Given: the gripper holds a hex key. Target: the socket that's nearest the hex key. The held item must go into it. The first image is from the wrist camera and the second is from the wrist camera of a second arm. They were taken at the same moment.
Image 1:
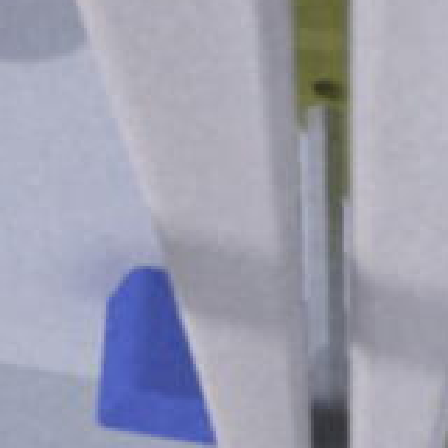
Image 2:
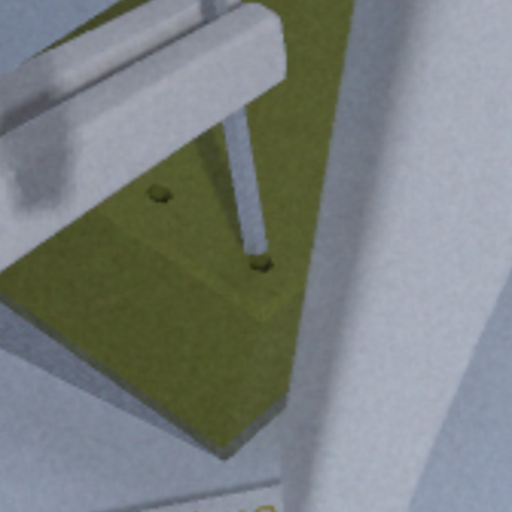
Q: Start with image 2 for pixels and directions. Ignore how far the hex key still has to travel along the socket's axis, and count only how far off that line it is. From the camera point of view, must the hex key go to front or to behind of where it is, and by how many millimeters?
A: To behind, 1.1 mm
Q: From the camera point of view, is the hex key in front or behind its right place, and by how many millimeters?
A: In front, 1.1 mm
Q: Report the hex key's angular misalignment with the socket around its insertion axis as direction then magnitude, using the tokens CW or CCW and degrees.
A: CW 15
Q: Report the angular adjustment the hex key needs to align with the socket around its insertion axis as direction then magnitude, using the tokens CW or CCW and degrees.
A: CCW 15
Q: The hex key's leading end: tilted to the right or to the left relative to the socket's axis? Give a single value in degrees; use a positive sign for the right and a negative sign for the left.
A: 20
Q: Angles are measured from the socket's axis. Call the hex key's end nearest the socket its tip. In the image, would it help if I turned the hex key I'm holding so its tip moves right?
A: No
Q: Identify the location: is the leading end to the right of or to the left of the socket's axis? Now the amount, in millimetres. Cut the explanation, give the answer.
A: left, 1.2 mm
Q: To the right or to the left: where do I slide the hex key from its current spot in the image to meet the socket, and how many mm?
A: To the right, 1.2 mm
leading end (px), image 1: [323, 114]
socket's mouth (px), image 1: [330, 91]
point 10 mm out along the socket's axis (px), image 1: [305, 180]
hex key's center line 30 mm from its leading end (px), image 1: [329, 374]
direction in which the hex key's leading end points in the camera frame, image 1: [-0.07, -0.89, 0.44]
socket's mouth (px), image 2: [260, 262]
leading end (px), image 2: [255, 248]
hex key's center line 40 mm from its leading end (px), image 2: [218, 26]
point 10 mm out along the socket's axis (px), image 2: [274, 214]
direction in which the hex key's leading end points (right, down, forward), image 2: [0.12, 0.68, 0.72]
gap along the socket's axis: 3.4 mm
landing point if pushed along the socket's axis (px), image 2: [251, 264]
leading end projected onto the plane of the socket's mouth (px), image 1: [332, 84]
